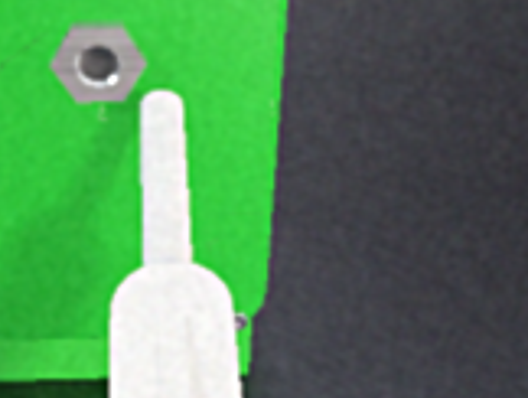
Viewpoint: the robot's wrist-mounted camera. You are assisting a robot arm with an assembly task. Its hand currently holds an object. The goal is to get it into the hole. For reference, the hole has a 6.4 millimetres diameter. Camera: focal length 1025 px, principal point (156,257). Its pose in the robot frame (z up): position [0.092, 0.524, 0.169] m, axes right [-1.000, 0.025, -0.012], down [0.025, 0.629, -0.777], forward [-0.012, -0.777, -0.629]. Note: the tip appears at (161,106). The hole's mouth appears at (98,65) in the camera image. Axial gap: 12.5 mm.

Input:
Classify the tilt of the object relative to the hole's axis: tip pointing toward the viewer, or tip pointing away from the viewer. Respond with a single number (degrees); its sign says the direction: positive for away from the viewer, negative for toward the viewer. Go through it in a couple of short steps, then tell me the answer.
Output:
Tip at (161,106)
20 mm back along its center line: (165,207)
If it were straight, that would be at (165,184)
The difference has a component of 24.6 px away from the viewer
At about 6.13 px/mm, that's 24.6 / 6.13 = 4.0 mm
Its back end leans asin(4.0 / 20) = 12° that way, so its tip points toward the viewer
So: -12
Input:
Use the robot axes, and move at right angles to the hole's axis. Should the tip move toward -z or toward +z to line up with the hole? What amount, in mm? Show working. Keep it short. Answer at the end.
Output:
Move to the right ≈ -9.5 mm, along [-1.00, 0.00, -0.02]
Move away from the viewer ≈ -0.1 mm, along [0.02, 0.00, -1.00]
z: -9.5 × -0.02 + -0.1 × -1.0 = 0.3 mm
So: +z, 0.3 mm
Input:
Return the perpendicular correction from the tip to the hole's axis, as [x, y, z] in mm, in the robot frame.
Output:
[9.5, 0.0, 0.3]
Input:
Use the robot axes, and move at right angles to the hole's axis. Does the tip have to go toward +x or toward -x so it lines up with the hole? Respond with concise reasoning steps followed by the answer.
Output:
Move to the right ≈ -9.5 mm, along [-1.00, 0.00, -0.02]
Move away from the viewer ≈ -0.1 mm, along [0.02, 0.00, -1.00]
x: -9.5 × -1.0 + -0.1 × 0.02 = 9.5 mm
So: +x
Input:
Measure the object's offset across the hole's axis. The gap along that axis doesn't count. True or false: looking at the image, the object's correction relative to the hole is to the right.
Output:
False
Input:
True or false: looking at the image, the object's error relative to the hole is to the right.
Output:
True
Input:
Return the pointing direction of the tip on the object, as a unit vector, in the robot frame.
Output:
[0.00, -0.98, 0.20]
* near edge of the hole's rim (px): (97,47)
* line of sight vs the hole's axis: 28 deg
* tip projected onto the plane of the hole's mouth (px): (159,65)
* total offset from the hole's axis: 9.5 mm
